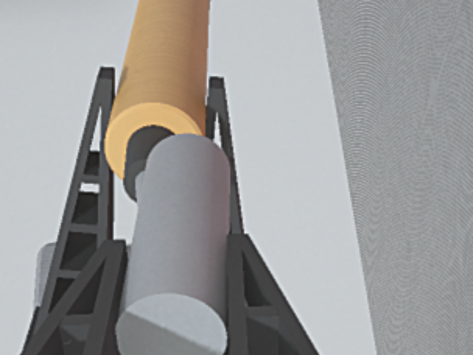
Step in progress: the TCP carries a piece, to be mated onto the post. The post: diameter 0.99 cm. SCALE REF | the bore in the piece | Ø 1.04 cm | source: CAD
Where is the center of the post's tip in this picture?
(146, 207)

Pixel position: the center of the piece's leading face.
(188, 170)

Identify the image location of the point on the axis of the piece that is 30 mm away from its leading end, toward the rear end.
(176, 287)

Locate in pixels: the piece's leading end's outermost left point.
(146, 165)

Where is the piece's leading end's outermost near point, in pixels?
(192, 132)

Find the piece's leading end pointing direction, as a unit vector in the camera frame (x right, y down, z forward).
[0.02, -0.58, 0.81]

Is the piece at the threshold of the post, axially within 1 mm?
Yes

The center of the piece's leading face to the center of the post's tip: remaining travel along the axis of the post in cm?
0.03 cm

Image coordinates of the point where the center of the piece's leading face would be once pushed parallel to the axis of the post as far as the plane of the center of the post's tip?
(188, 169)

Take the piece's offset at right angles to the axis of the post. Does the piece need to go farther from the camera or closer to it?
Farther from the camera, by 7.5 mm.

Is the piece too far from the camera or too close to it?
Too close to the camera, by 7.5 mm.
